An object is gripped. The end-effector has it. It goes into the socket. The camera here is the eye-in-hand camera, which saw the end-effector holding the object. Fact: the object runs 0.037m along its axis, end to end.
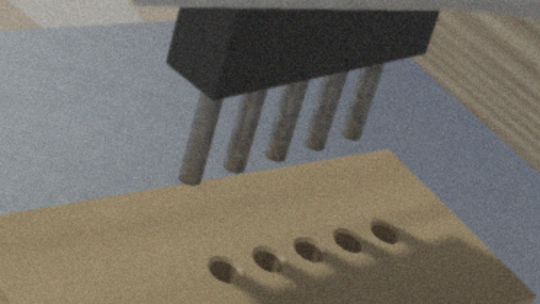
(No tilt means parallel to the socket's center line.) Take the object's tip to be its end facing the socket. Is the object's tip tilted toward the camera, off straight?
Yes.
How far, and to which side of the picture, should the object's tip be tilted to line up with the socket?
7° to the left
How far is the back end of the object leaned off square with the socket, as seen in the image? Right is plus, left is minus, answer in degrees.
-7°
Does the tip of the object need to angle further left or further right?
Further left
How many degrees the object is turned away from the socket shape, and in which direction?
4° counterclockwise
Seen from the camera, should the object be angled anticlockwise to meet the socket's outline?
No
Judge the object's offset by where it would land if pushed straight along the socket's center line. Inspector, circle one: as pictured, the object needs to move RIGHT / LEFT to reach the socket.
Right
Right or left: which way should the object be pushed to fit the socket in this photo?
It should be pushed to the right.
